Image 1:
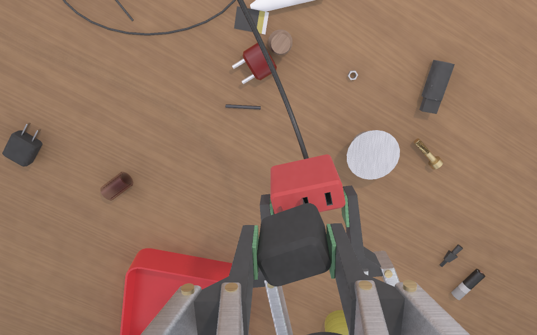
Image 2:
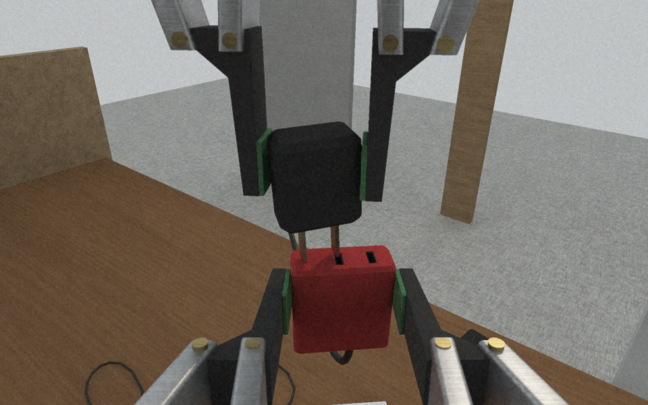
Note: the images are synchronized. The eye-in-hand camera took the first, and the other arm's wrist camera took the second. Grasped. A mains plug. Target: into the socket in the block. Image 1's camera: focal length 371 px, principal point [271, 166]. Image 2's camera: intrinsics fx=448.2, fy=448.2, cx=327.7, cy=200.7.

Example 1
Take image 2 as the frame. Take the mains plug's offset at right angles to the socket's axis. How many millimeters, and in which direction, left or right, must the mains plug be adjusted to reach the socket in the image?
13.6 mm, right
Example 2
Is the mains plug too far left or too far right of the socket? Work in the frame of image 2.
left
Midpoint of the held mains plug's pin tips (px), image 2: [319, 256]
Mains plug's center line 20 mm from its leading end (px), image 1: [292, 227]
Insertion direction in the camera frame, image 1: [0.00, -0.39, 0.92]
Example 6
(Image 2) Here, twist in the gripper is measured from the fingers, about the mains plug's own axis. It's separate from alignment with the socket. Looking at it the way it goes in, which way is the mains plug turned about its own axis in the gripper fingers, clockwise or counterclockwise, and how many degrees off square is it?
22° counterclockwise
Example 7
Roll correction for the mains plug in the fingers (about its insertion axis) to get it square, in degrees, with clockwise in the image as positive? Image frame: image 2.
22°
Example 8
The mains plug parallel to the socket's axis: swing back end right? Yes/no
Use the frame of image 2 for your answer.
Yes
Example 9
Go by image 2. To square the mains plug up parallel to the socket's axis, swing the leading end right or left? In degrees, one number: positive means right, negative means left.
-3
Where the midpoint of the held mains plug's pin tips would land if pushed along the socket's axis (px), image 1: [292, 205]
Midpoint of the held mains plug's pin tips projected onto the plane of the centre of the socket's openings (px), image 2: [319, 258]
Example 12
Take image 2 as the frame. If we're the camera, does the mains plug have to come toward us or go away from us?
away from us
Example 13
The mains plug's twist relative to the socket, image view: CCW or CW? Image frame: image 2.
CCW
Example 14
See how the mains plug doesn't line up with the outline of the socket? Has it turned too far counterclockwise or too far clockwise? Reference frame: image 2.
counterclockwise
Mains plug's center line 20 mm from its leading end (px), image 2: [317, 210]
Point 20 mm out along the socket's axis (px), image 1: [321, 220]
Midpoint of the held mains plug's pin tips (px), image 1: [292, 206]
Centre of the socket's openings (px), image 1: [317, 201]
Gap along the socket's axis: 1.3 mm
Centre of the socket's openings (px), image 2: [355, 257]
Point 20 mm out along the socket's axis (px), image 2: [357, 212]
